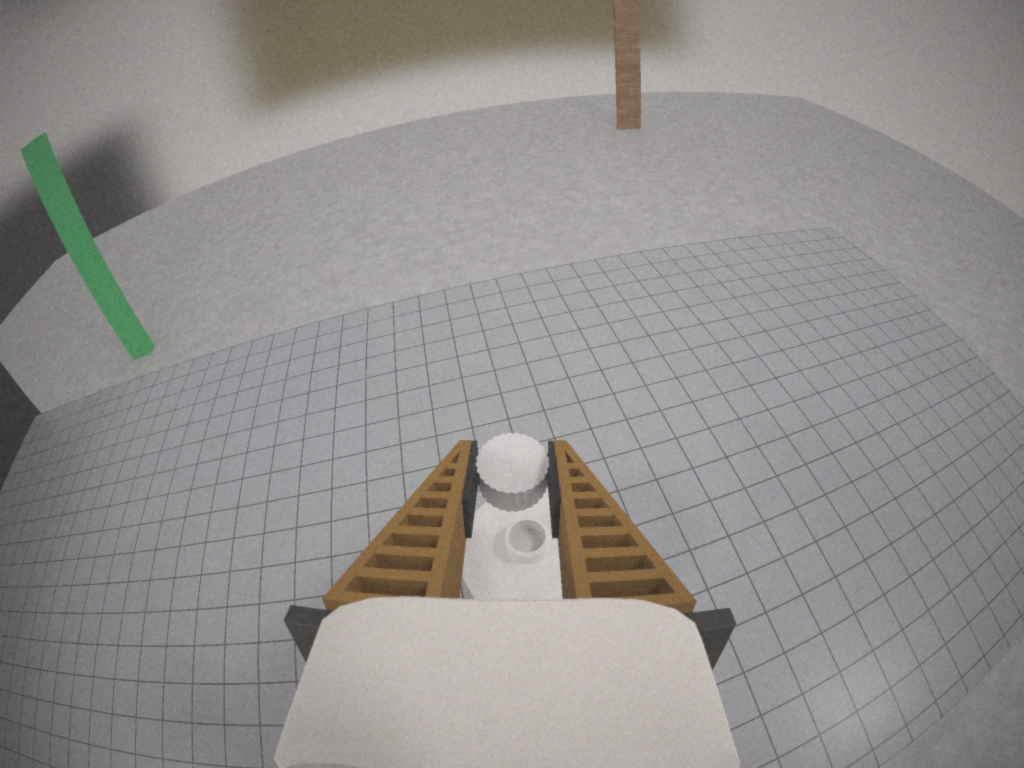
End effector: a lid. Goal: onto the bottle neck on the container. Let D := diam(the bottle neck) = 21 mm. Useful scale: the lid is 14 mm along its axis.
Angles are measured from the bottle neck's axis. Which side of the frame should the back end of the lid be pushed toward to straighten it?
Left
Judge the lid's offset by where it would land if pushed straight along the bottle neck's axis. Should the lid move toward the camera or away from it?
toward
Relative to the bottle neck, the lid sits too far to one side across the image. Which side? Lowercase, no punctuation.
left
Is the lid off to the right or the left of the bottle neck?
It's off to the left.
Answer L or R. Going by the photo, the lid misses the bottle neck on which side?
L
